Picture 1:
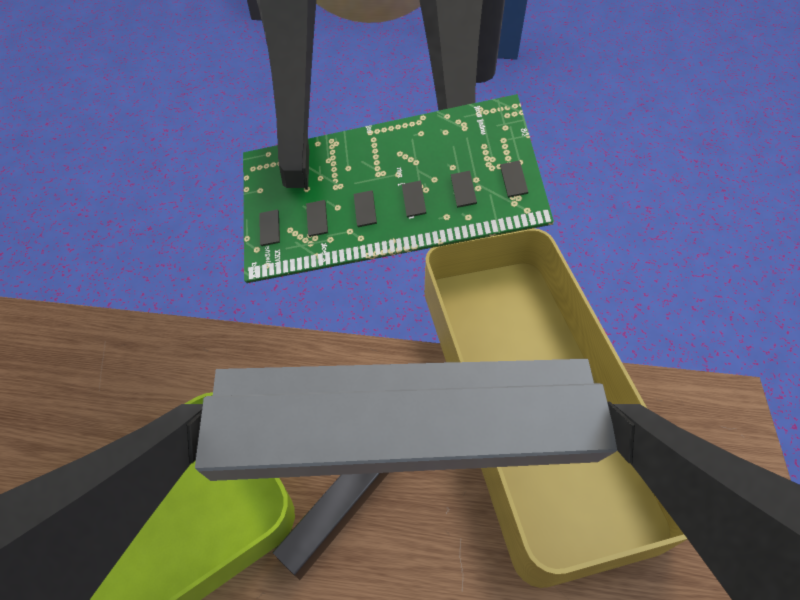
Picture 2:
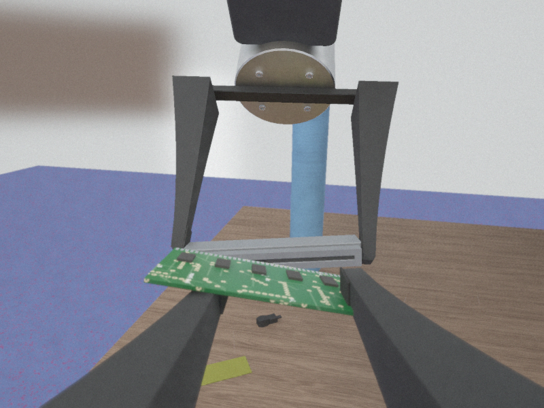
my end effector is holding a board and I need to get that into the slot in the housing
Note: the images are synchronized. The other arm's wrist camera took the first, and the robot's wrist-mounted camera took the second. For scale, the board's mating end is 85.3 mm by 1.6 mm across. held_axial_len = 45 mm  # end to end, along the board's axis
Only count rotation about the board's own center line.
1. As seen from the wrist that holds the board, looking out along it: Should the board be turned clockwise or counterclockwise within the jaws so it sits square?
Counterclockwise
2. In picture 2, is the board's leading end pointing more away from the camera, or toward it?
Away
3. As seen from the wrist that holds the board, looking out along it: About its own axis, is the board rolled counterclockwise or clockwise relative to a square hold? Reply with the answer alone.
Clockwise
